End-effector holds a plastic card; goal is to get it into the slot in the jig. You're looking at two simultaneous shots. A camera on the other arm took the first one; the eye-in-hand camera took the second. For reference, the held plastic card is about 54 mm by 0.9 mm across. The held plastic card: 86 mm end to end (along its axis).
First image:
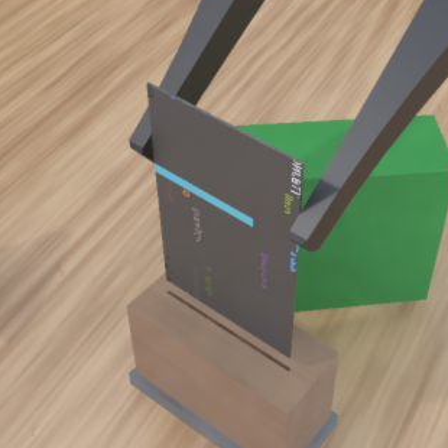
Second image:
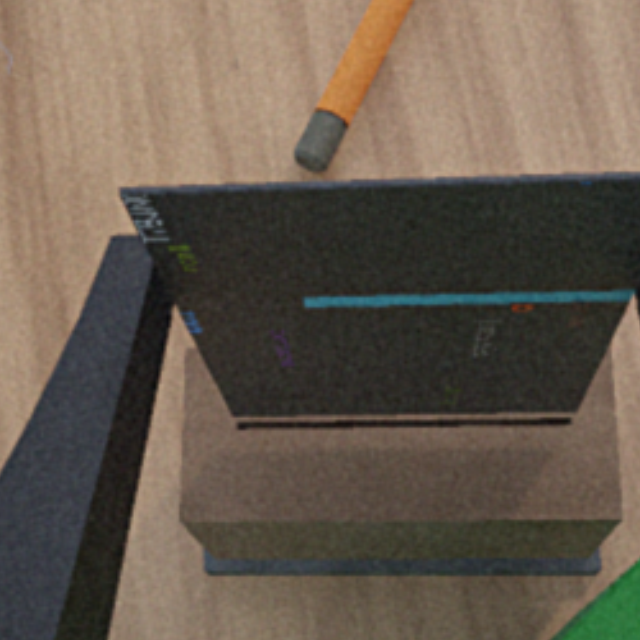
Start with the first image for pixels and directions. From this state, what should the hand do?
It's lined up and straight, so guide it straight in.
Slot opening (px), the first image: (226, 329)
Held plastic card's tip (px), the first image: (226, 317)
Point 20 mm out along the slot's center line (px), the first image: (225, 292)
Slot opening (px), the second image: (402, 423)
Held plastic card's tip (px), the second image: (402, 412)
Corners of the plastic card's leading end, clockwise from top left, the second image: (241, 412), (567, 407), (567, 413), (241, 417)
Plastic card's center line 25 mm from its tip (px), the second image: (401, 367)
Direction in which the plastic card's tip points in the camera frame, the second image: [0.10, 0.30, 0.95]
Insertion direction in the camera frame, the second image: [0.10, 0.30, 0.95]
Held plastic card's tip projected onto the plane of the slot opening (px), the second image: (402, 423)
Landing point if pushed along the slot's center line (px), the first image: (226, 329)
